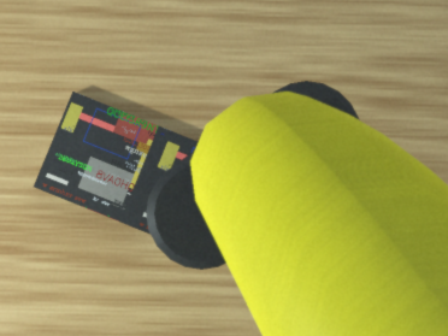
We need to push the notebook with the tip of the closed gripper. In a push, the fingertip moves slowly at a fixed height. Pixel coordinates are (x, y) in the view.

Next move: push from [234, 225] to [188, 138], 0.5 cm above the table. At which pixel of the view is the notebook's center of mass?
[128, 169]

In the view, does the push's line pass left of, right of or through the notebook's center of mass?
Right of it

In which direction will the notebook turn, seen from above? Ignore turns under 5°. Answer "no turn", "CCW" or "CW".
CCW
